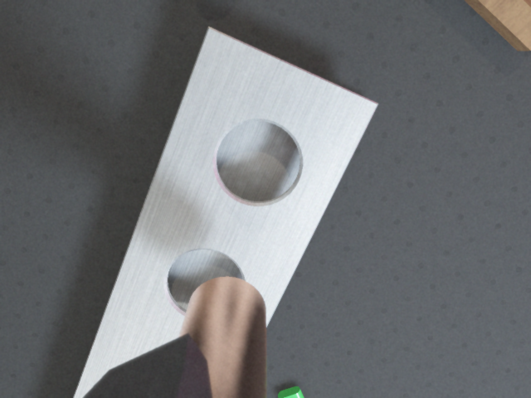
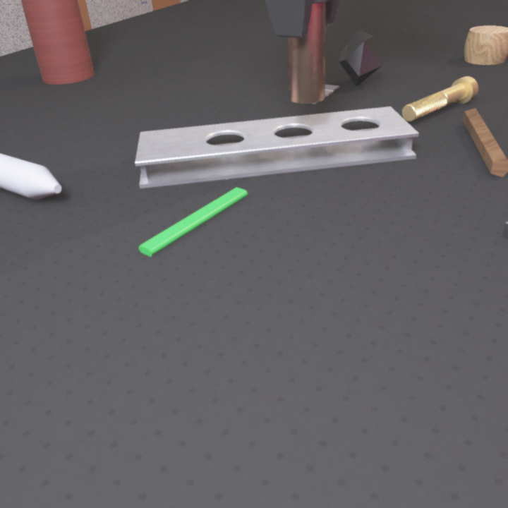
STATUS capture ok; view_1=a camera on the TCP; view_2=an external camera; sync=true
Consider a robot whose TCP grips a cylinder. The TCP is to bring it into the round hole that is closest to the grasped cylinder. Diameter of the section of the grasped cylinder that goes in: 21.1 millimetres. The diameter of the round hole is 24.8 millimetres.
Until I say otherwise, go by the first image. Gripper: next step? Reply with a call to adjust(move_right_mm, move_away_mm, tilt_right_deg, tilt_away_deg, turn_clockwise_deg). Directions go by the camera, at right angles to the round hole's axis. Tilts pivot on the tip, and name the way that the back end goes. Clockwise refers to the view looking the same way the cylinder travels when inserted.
adjust(-7.9, 6.4, 0, 0, 0)
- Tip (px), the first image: (227, 311)
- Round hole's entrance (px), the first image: (204, 286)
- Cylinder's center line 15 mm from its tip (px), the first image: (222, 346)
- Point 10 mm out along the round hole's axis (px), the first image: (200, 302)
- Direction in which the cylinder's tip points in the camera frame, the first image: [0.00, -0.31, 0.95]
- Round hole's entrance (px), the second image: (293, 130)
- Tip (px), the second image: (307, 98)
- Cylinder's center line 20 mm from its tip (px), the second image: (306, 63)
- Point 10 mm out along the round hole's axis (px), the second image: (292, 115)
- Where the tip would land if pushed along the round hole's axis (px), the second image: (307, 133)
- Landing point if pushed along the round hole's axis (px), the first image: (233, 273)
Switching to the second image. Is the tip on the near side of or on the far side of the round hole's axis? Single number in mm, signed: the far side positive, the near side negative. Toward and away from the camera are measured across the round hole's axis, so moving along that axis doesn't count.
-5.0
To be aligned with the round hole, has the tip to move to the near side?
No
